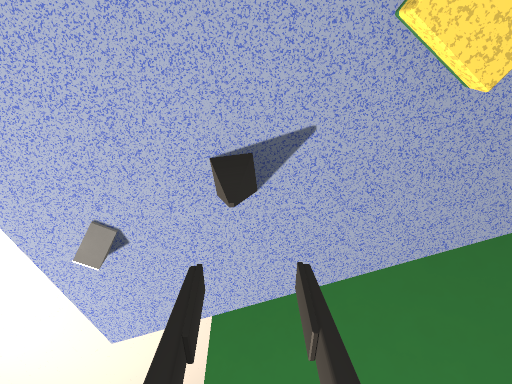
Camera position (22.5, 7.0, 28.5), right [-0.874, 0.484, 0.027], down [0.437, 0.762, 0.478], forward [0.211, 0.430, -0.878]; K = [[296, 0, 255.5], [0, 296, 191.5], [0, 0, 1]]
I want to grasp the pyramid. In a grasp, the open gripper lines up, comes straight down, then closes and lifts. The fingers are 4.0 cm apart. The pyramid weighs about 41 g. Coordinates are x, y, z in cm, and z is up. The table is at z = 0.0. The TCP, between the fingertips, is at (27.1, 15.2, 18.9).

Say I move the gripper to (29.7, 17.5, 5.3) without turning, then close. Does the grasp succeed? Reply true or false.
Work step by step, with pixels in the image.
Open fingertips: (214, 193) and (258, 192)
Their height above the table: 5.3 cm
Way in: clear.
The fingers overlap it by 0.9 cm from their tips.
Width at the pads: 1.0 cm
Once gripped, the pads press on it about 20° from head-on.
Weight: about 41 g
Center of mass: (233, 182), 0.3 cm horizontally from the middle of where it's gripped
The pads can hold that.
Answer: true

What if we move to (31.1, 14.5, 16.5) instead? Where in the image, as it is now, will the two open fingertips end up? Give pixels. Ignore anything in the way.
(138, 263) and (214, 261)

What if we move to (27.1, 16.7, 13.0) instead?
(229, 223) and (292, 222)

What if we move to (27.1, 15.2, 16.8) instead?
(209, 244) and (289, 243)
